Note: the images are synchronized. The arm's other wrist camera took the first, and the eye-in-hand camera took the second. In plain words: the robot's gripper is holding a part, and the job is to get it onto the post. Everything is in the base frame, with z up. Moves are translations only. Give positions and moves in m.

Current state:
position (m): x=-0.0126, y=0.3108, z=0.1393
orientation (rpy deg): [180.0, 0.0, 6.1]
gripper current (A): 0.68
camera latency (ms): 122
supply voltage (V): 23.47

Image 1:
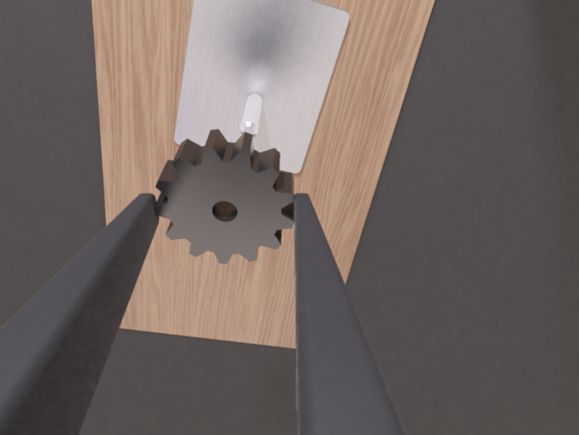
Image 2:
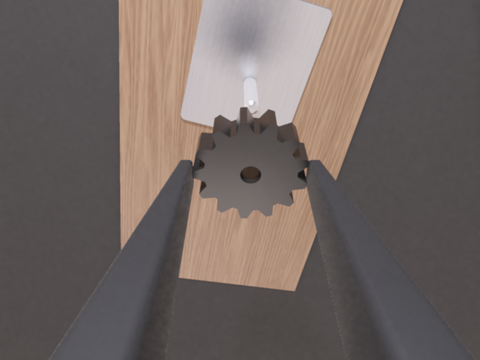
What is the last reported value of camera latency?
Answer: 122 ms

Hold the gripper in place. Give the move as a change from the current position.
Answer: x=0.0000, y=0.0000, z=0.0000
